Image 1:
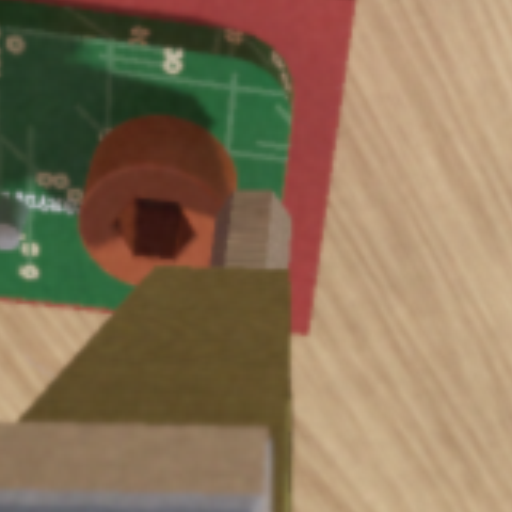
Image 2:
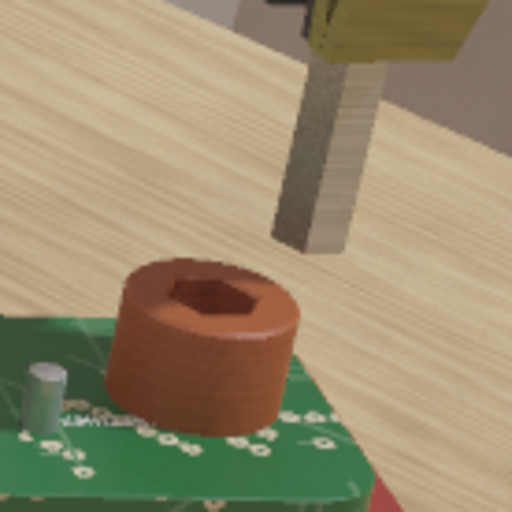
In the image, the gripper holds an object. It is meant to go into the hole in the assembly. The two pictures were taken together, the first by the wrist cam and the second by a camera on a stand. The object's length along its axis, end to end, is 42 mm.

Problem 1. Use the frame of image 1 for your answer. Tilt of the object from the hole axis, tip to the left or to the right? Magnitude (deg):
Left, 0.4 degrees

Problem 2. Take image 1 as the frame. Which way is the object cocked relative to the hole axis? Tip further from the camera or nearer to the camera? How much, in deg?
Nearer, 0.4 degrees

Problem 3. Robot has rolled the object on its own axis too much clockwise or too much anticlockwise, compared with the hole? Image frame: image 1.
anticlockwise

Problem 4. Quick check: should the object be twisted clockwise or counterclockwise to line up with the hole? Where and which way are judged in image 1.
clockwise

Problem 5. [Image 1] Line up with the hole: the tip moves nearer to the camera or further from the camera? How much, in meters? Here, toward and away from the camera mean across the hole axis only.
Further, 0.007 m

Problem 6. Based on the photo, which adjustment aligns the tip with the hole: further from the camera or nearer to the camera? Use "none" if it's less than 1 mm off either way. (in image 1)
Further

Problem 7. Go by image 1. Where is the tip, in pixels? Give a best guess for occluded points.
(254, 215)

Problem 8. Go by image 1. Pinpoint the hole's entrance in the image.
(154, 230)

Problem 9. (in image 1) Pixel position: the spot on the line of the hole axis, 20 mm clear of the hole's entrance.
(133, 341)

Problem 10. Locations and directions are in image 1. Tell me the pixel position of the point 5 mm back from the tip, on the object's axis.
(251, 241)

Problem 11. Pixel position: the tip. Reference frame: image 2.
(308, 240)

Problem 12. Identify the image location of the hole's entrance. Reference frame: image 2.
(212, 295)

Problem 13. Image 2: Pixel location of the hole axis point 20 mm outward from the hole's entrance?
(253, 102)

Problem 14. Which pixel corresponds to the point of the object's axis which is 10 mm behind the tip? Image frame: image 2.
(329, 146)

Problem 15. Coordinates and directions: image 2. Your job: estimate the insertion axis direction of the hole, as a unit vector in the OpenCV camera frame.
[-0.08, 0.87, 0.49]

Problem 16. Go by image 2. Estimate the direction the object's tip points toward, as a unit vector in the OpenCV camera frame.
[-0.09, 0.86, 0.50]

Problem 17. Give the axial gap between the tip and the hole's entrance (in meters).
0.003 m

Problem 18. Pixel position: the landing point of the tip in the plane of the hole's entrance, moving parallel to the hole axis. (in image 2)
(301, 270)

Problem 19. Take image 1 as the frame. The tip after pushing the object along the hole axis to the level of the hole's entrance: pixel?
(255, 198)

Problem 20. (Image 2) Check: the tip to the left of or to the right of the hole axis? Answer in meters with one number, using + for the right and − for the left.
+0.008

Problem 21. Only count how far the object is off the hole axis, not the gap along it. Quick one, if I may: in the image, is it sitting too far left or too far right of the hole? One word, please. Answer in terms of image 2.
right
